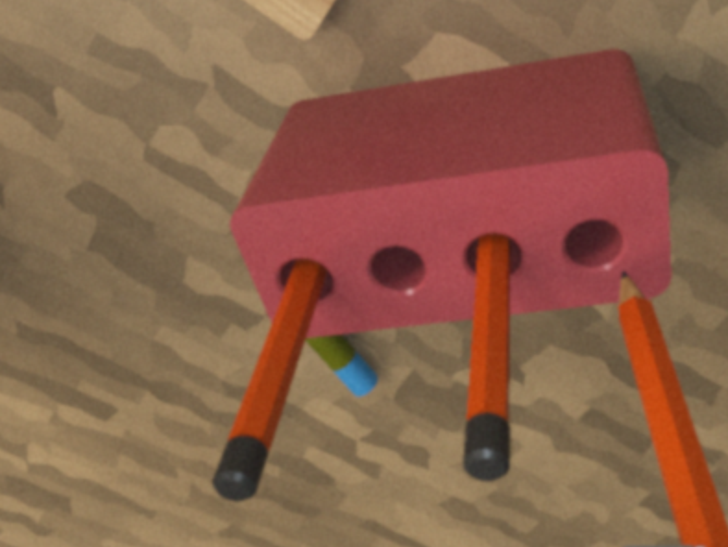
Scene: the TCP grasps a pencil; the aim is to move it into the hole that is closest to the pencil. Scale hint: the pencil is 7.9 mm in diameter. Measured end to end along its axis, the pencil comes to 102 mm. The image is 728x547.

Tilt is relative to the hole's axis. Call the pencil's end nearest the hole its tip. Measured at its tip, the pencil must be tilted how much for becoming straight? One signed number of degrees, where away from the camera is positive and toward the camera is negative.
-1.7°

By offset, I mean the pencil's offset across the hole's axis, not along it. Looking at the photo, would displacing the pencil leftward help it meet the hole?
Yes

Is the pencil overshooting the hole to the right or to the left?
right

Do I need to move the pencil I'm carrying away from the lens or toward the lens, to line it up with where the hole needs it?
I need to move it toward the lens.

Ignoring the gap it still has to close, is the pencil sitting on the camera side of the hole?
No

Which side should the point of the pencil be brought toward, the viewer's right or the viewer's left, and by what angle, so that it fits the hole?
The viewer's right, 3.7°
